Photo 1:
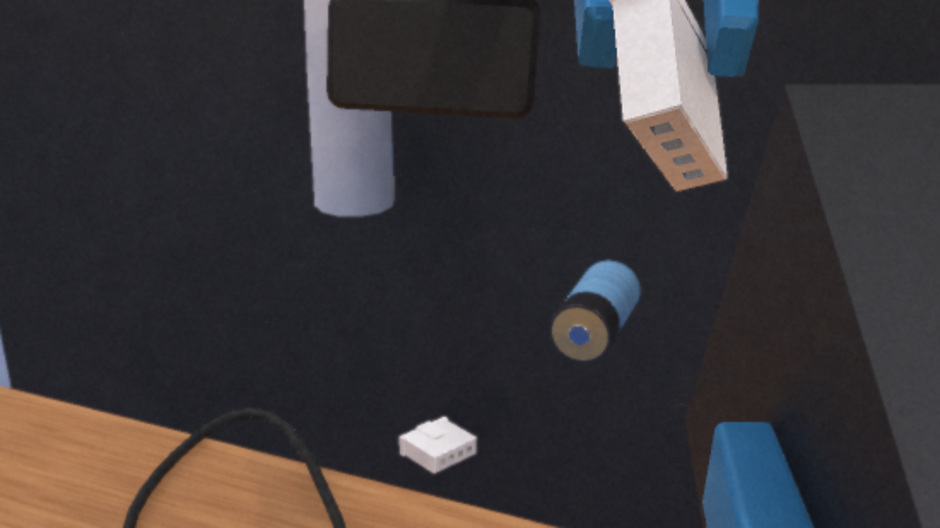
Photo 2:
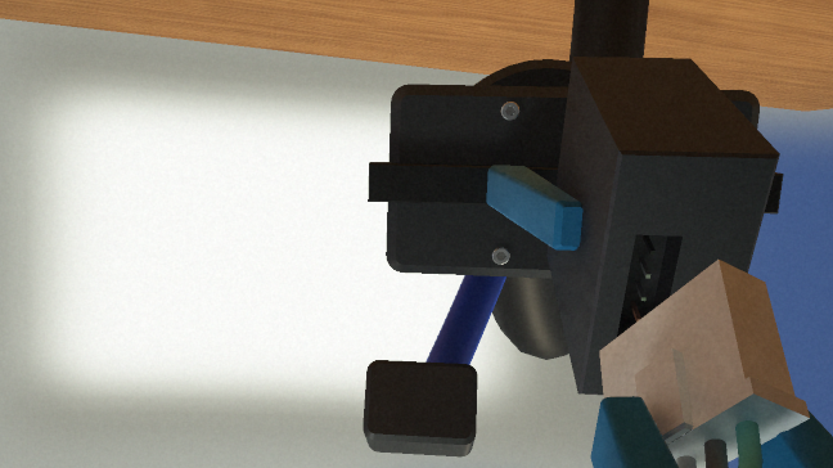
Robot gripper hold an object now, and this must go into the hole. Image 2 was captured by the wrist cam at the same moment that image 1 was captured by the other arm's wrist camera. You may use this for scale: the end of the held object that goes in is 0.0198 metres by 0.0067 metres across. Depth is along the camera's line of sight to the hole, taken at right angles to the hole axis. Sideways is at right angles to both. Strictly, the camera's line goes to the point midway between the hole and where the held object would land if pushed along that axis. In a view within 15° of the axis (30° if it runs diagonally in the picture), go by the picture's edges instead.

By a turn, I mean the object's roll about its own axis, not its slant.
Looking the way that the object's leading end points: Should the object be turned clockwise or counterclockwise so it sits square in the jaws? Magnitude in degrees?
counterclockwise, 26.2°
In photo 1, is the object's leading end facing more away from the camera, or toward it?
toward
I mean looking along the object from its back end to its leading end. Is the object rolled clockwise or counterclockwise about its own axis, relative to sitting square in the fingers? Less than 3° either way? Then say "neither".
clockwise
